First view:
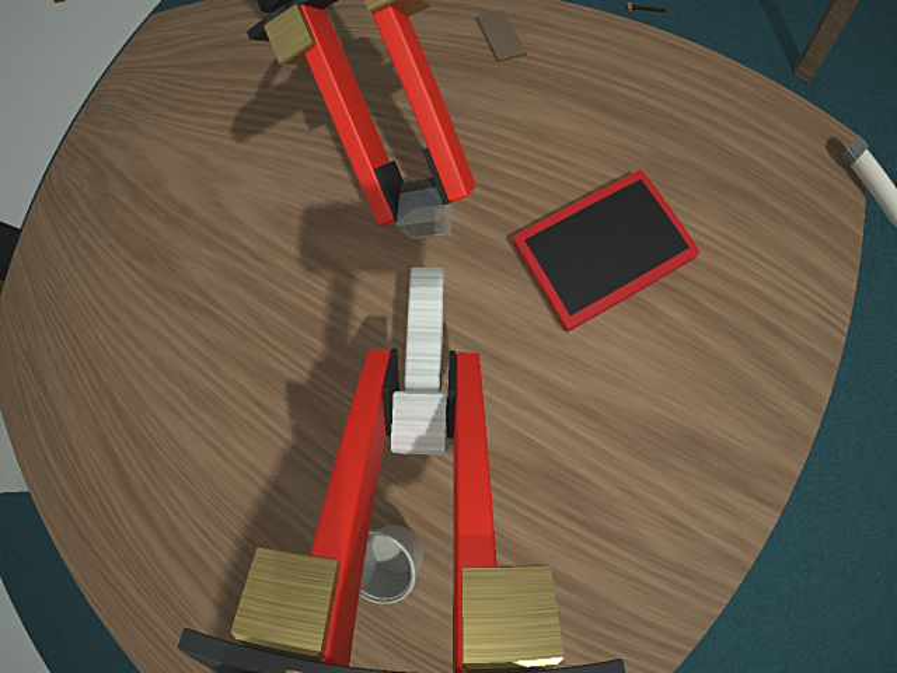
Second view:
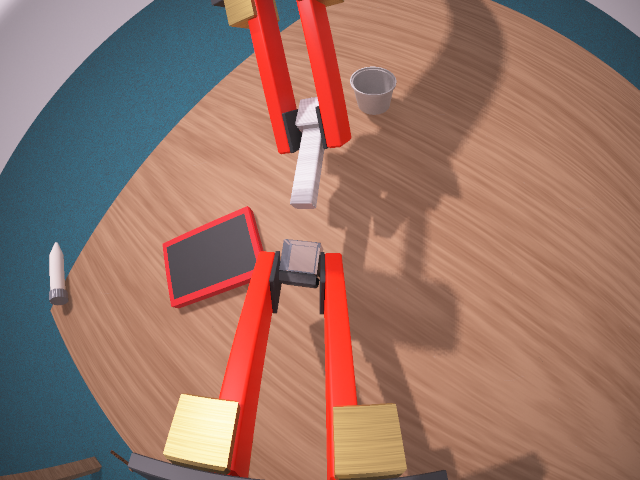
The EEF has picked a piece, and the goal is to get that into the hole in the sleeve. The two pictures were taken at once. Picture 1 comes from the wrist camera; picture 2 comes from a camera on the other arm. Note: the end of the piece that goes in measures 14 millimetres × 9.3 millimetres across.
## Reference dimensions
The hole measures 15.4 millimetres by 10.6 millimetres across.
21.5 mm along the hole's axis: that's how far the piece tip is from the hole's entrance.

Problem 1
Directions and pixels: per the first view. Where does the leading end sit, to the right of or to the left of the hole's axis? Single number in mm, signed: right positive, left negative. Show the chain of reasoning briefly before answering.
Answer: Leading end at (427, 271), hole at (424, 230)
Gap along the axis ≈ 21.5 mm
Pushed straight in, it lands at (430, 227)
Its miss has a component of 5.6 px right
Scale that way ≈ 2.25 px/mm
Offset = 5.6 / 2.25 = 2.5 mm
Final answer: 2.5
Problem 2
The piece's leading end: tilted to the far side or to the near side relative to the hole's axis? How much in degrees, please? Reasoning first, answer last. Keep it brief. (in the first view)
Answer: If it were straight, the piece would be seen about 67° from end-on
It's seen about 67° from end-on
Its rear end leans 67 - 67 = 0°
Final answer: 0°
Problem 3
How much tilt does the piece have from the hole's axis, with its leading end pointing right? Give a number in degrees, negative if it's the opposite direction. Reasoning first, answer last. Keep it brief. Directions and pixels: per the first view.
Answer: Leading end at (427, 271)
50 mm back along its center line: (422, 390)
If it were straight, that would be at (422, 390)
The difference has a component of 0.0 px right
At about 2.56 px/mm, that's 0.0 / 2.56 = 0.0 mm
Its rear end leans asin(0.0 / 50) = 0° that way
Final answer: 0
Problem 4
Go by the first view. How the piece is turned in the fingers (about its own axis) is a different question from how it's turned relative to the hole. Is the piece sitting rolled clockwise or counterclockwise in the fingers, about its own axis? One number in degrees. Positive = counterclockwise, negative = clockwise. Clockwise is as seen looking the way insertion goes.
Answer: 3
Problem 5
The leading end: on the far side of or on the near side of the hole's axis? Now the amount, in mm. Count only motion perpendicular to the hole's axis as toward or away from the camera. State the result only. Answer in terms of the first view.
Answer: 3.5 mm to the near side
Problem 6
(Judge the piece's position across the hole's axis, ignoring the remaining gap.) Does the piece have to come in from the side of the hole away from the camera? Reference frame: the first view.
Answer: No
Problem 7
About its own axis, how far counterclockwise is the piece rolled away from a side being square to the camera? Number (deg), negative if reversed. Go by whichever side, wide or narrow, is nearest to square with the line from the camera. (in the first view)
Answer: 6
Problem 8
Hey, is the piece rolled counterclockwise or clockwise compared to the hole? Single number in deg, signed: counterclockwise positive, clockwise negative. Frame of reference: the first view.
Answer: -15
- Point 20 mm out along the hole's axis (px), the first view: (422, 271)
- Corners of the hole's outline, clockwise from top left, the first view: (404, 227), (436, 222), (444, 234), (413, 238)
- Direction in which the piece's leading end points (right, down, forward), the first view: [0.03, -0.97, 0.25]
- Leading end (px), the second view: (302, 206)
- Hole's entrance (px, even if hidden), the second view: (304, 243)
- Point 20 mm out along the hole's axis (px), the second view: (309, 210)
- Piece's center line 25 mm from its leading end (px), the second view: (308, 167)
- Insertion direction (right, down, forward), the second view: [-0.13, 0.97, -0.22]
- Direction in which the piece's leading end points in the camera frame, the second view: [-0.13, 0.97, -0.22]
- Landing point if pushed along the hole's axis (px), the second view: (297, 242)
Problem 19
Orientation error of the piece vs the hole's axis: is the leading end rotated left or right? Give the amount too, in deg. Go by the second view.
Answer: 0°
